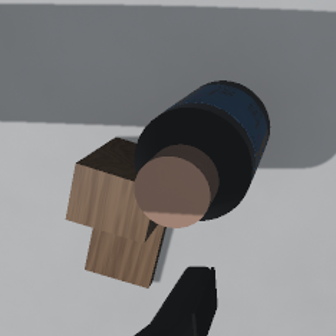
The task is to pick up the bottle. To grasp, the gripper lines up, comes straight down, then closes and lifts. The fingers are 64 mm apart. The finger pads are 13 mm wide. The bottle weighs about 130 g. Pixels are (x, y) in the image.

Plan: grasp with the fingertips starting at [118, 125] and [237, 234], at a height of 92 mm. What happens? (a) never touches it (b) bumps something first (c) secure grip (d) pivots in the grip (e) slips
c
